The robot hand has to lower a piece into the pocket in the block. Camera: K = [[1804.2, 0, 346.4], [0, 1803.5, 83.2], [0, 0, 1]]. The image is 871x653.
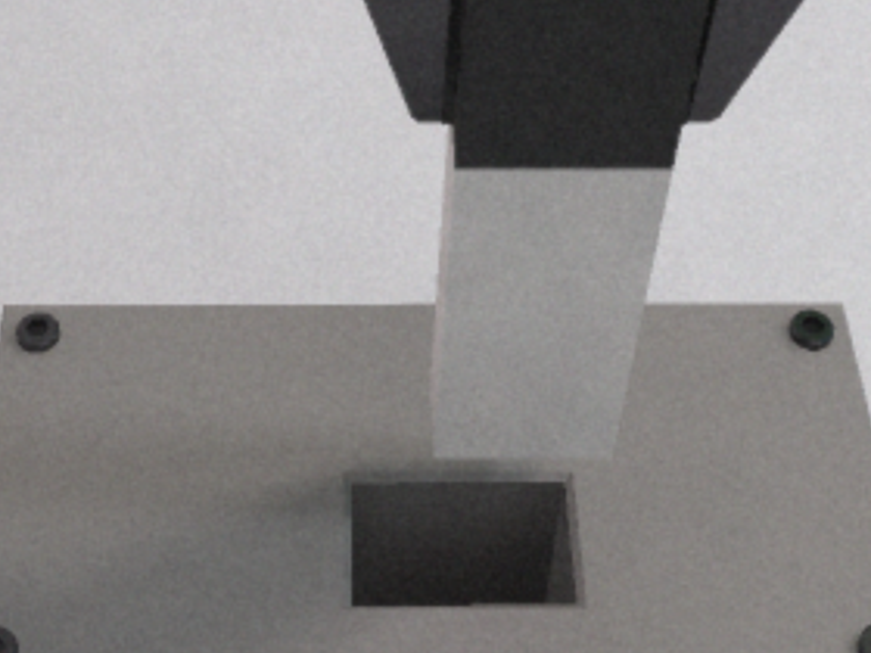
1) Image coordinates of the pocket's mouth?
(461, 538)
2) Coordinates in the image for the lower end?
(519, 420)
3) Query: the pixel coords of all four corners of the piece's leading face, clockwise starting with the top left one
(430, 382), (602, 382), (611, 460), (433, 460)
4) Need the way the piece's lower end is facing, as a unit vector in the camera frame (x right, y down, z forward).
[0.00, 0.68, 0.74]
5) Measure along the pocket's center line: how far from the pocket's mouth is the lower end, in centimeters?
1.38 cm
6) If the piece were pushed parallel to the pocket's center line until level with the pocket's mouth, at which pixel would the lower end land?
(511, 482)
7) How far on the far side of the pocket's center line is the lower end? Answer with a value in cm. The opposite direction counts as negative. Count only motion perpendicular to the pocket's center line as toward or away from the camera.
0.87
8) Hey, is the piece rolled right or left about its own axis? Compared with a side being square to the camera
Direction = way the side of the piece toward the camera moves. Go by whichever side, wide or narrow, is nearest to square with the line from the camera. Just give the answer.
Right
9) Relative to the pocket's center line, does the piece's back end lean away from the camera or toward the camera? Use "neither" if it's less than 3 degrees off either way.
neither
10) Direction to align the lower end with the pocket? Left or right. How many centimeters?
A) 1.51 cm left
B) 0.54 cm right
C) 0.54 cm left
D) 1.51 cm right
C
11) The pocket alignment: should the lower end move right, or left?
Left
